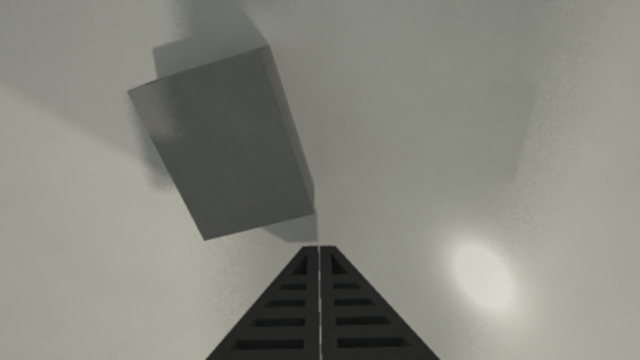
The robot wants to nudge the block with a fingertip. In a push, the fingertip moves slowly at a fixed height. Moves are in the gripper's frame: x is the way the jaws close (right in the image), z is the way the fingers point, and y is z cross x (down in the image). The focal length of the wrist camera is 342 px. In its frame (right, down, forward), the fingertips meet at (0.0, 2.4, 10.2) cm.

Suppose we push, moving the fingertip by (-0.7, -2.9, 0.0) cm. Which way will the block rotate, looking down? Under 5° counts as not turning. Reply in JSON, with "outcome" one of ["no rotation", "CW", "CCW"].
{"outcome": "CCW"}

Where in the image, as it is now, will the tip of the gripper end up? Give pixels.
(289, 170)

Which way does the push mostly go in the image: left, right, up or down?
up

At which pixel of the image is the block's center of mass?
(235, 146)

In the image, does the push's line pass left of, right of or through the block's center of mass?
Right of it

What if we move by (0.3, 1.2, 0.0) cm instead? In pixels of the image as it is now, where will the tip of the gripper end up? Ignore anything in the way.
(328, 291)
